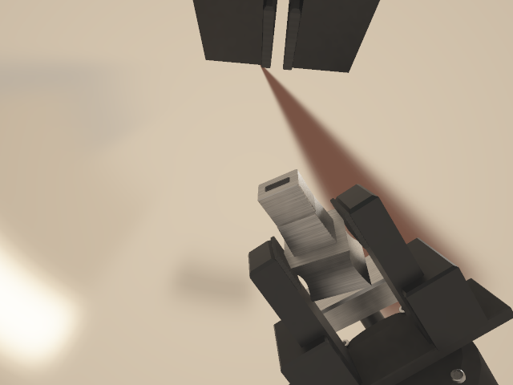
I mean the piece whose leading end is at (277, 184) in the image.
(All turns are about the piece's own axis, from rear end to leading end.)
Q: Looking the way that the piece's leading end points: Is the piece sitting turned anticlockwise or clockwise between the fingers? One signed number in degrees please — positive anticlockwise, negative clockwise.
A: 18
